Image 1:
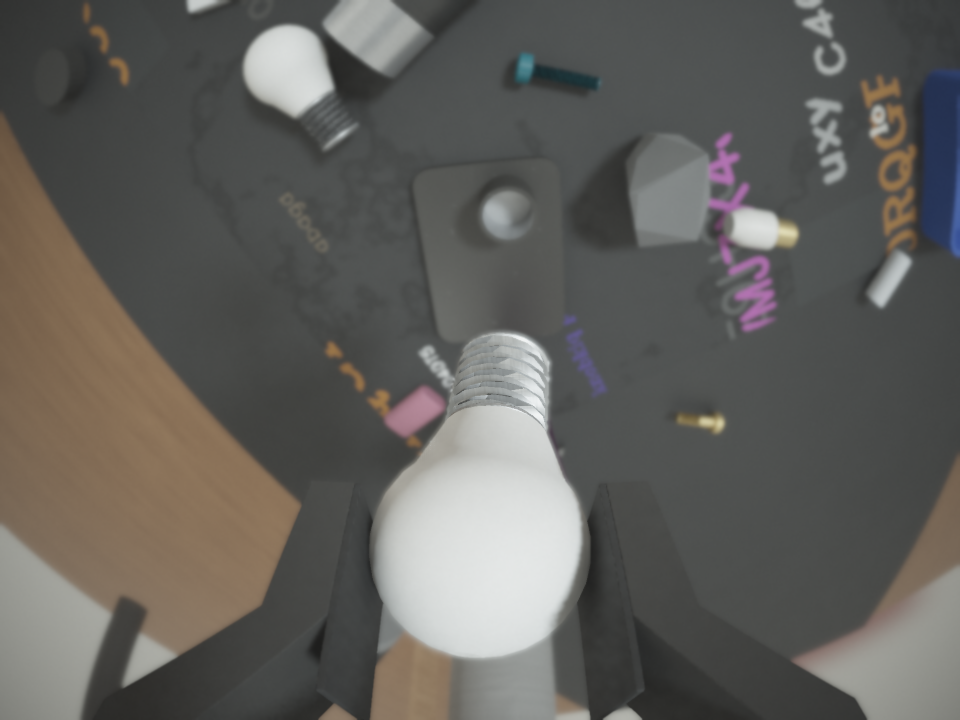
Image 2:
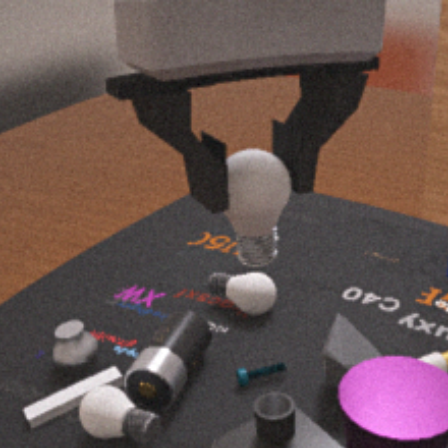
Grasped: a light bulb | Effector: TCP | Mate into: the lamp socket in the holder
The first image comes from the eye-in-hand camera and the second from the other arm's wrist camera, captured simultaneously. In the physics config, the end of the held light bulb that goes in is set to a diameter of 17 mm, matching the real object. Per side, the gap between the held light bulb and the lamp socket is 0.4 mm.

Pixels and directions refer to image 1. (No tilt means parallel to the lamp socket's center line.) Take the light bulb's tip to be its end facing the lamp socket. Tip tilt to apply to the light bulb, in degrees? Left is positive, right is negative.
+7°
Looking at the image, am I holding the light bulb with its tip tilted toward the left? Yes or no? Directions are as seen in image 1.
No
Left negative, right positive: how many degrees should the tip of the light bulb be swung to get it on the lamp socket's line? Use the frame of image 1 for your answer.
-7°
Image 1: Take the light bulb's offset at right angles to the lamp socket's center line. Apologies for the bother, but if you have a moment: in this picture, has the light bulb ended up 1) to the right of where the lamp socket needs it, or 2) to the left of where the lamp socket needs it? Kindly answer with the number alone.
2
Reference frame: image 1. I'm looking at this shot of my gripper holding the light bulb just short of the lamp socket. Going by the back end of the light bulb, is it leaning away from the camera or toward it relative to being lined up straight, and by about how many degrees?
Away from the camera, 10°
